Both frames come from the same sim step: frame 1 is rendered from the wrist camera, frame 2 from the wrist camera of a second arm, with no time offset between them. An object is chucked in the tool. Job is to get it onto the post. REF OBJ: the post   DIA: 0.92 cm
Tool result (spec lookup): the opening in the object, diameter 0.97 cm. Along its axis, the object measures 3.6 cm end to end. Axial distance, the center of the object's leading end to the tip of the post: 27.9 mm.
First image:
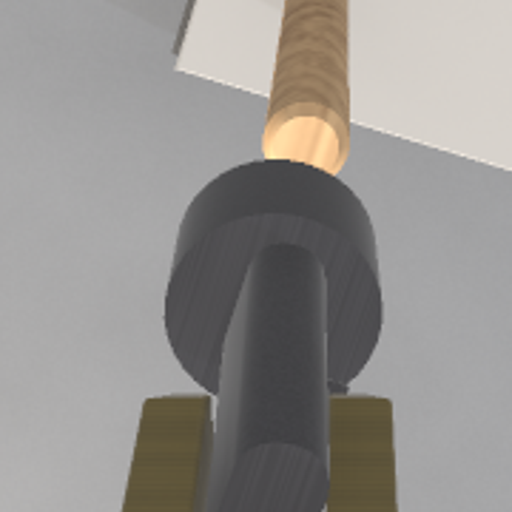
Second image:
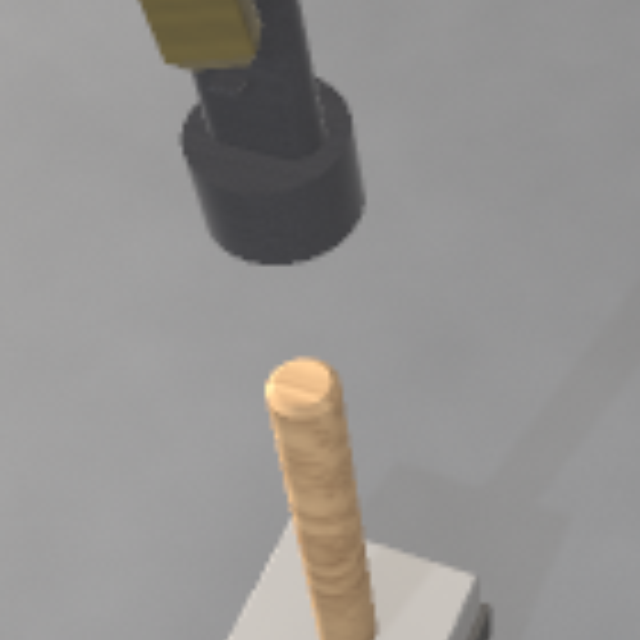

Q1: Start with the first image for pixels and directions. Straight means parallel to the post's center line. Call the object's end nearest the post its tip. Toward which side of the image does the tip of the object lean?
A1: Left

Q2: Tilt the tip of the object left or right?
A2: Right

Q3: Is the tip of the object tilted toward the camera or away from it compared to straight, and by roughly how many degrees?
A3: Toward the camera, 2.4°

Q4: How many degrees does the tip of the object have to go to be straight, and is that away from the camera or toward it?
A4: 2.4°, away from the camera

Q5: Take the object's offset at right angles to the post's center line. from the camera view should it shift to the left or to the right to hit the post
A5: to the right

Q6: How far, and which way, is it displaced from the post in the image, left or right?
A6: 1.9 mm left

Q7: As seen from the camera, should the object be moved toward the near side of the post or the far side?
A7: far
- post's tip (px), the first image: [306, 147]
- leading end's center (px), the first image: [276, 250]
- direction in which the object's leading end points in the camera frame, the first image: [-0.02, -0.24, 0.97]
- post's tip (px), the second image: [302, 382]
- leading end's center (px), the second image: [284, 205]
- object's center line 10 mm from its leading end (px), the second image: [267, 134]
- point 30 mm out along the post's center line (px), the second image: [269, 202]
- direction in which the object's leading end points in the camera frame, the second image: [0.05, 0.51, 0.86]
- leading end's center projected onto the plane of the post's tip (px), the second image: [313, 371]
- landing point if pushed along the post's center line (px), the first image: [288, 137]

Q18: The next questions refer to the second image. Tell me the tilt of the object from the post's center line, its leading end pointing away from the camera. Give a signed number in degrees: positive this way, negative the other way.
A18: 0.7

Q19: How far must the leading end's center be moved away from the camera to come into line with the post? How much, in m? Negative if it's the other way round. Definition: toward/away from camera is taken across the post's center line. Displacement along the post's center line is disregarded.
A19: -0.0015
